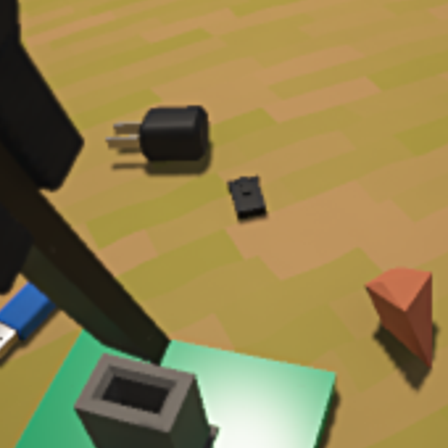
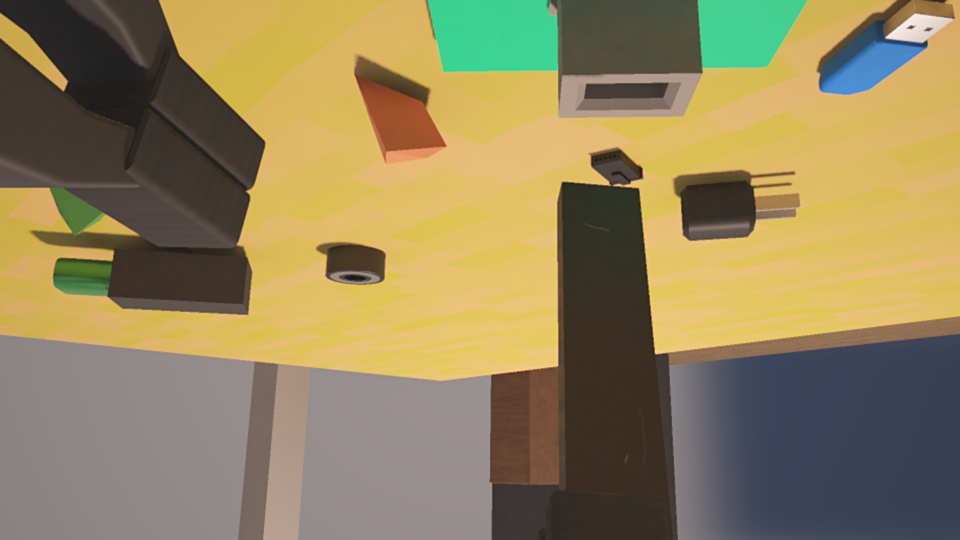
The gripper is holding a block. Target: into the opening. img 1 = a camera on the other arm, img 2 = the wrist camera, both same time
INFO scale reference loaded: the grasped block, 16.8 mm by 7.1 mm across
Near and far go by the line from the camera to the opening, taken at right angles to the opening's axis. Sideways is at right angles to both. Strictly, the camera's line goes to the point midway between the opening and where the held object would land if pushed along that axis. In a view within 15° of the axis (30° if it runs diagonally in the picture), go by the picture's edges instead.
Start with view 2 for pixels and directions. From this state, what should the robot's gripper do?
Swing the block's back end 21° away from the viewer, pivoting on its tip. Roll it 6° anticlockwise, as seen from its back end. Shift the block 0.70 cm to the right and 0.13 cm away from the viewer. Then slide it straight in.
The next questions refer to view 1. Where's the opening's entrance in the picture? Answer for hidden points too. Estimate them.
[133, 390]
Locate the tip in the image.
[136, 343]
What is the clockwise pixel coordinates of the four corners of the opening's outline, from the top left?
[111, 371], [169, 385], [157, 410], [98, 395]
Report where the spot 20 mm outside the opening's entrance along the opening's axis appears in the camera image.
[116, 345]
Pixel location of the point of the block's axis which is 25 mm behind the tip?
[98, 306]
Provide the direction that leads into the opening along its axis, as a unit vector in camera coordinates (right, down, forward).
[0.04, 0.68, 0.73]
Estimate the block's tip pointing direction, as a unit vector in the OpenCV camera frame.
[0.12, 0.38, 0.92]
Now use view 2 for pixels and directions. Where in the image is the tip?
[597, 194]
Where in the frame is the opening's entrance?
[626, 97]
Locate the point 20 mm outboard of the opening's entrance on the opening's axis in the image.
[629, 179]
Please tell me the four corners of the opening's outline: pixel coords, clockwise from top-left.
[586, 88], [670, 86], [663, 105], [583, 106]
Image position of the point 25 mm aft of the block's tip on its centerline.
[602, 288]
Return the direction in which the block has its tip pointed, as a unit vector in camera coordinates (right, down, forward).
[0.05, -0.81, 0.58]
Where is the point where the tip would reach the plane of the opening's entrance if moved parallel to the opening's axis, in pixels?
[594, 96]
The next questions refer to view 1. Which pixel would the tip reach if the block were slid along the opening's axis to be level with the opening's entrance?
[156, 397]
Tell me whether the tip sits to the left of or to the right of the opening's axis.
Right
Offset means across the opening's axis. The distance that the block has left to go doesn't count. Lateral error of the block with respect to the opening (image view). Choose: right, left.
Right
